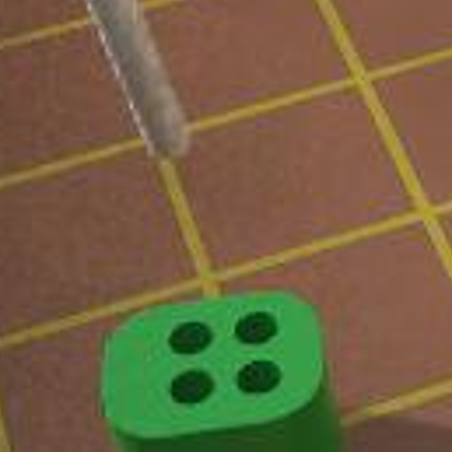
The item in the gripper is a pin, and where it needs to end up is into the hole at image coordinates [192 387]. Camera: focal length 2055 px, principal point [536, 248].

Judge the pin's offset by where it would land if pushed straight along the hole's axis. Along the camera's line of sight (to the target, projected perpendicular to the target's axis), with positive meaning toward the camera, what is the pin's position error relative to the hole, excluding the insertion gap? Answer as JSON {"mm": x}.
{"mm": -2.8}
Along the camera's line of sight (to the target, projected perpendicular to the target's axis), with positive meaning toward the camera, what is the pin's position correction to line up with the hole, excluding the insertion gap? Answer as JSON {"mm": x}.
{"mm": 2.8}
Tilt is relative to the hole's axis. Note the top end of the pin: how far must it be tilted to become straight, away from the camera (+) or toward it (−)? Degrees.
-2.7°
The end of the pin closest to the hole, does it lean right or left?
It leans right.
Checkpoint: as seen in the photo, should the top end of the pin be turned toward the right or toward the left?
right
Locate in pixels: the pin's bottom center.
[171, 147]
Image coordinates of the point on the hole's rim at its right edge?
[214, 380]
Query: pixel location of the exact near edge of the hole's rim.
[196, 403]
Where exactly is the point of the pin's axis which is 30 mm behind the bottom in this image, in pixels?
[116, 12]
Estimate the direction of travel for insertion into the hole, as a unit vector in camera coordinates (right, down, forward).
[0.07, 0.70, 0.71]
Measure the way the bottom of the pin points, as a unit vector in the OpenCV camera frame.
[0.18, 0.70, 0.69]
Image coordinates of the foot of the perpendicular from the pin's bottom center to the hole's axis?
[129, 170]
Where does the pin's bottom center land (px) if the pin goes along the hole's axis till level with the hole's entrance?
[229, 365]
